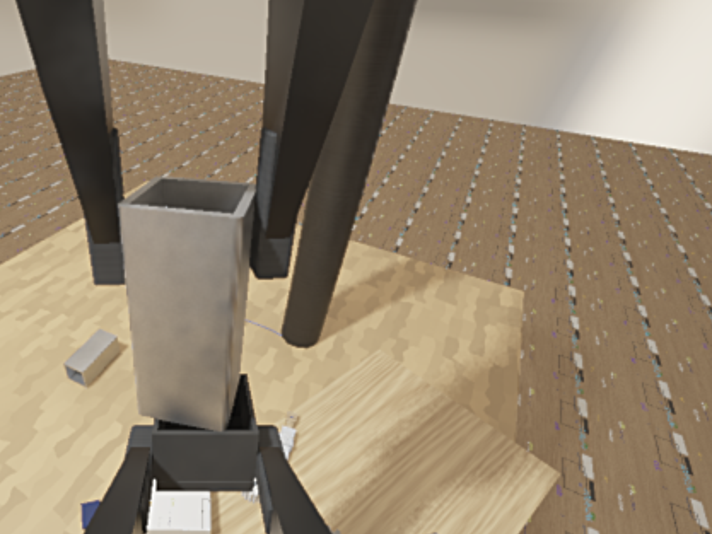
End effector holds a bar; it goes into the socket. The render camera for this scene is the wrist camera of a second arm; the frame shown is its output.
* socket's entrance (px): [204, 400]
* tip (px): [191, 392]
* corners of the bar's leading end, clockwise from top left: [164, 359], [240, 372], [225, 432], [135, 414]
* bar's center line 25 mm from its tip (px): [192, 333]
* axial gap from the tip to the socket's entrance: 2.3 mm
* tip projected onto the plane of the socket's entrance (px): [191, 397]

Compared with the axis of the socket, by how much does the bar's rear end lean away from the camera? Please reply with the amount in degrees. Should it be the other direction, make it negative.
-6

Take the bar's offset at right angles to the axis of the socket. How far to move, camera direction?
1.7 mm toward the camera.

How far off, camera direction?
1.7 mm too far from the camera.

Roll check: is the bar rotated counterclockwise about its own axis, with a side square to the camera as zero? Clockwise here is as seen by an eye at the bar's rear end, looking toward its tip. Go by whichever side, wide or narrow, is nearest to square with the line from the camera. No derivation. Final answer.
no

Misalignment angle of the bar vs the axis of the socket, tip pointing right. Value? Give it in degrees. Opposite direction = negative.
-1

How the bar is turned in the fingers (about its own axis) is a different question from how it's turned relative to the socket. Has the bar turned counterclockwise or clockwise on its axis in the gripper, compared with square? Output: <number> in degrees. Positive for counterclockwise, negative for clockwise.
-20

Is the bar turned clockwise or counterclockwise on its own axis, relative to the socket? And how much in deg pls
14° clockwise
